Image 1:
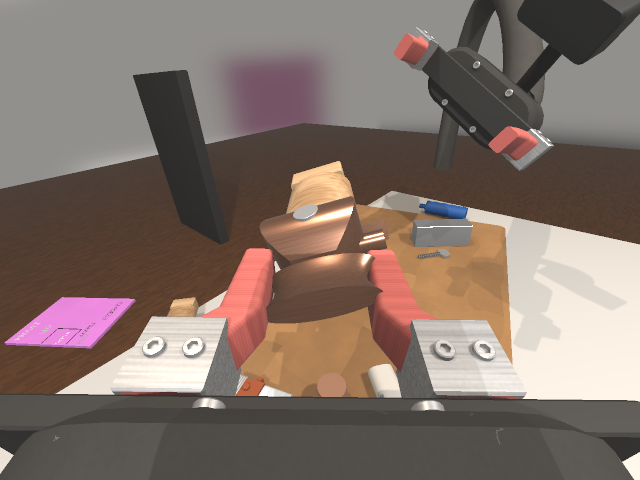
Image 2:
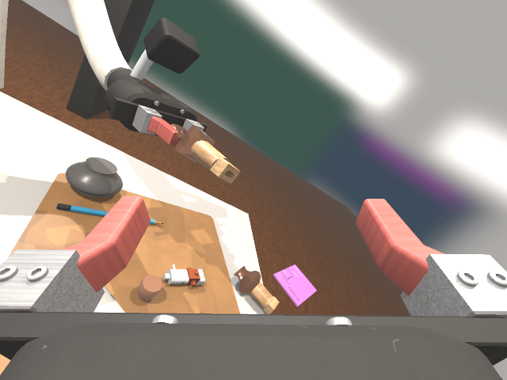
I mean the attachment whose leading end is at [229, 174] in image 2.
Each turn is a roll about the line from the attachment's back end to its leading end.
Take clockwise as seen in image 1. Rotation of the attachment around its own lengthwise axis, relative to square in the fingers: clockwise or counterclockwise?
Counterclockwise
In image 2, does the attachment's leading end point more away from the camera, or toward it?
Toward
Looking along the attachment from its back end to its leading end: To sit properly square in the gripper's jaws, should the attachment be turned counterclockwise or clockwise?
Clockwise
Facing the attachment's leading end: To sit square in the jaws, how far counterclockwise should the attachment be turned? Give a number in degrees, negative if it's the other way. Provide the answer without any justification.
18
